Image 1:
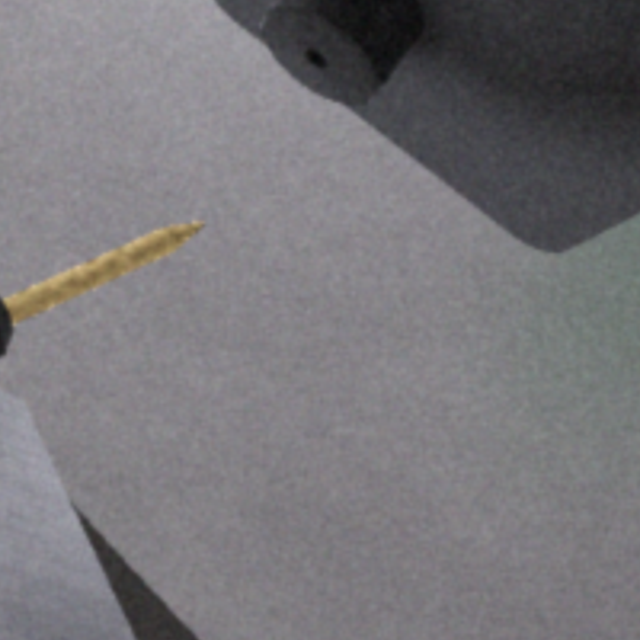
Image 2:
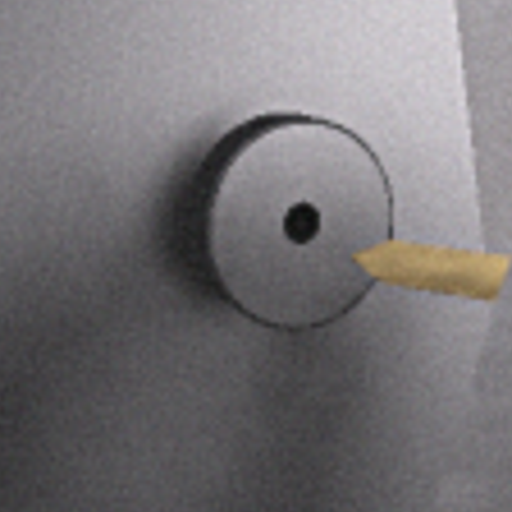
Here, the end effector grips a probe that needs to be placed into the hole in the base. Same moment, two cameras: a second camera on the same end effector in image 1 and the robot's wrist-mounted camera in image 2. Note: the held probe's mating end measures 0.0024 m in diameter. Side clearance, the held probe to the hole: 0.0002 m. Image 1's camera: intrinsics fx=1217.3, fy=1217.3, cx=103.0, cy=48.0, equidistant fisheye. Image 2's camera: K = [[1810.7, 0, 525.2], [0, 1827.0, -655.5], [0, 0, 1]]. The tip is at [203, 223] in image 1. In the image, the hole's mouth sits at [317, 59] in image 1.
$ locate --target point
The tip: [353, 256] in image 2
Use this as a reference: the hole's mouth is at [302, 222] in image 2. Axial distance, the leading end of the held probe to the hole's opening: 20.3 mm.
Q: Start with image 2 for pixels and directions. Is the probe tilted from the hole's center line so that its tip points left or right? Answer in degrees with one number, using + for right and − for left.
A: -26
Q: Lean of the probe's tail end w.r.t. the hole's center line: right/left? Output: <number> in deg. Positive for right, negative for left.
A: 26
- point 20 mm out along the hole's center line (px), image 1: [198, 214]
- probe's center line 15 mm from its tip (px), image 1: [57, 290]
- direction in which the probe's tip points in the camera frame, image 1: [0.88, -0.34, 0.34]
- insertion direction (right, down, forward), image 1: [0.61, -0.70, 0.37]
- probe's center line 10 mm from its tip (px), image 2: [464, 273]
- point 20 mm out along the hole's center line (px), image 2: [366, 253]
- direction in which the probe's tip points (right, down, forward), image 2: [-0.69, 0.24, 0.68]
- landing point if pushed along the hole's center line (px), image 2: [289, 225]
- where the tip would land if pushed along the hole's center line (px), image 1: [324, 65]
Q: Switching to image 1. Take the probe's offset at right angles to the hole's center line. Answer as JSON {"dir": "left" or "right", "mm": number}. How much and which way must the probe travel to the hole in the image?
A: {"dir": "left", "mm": 0.9}
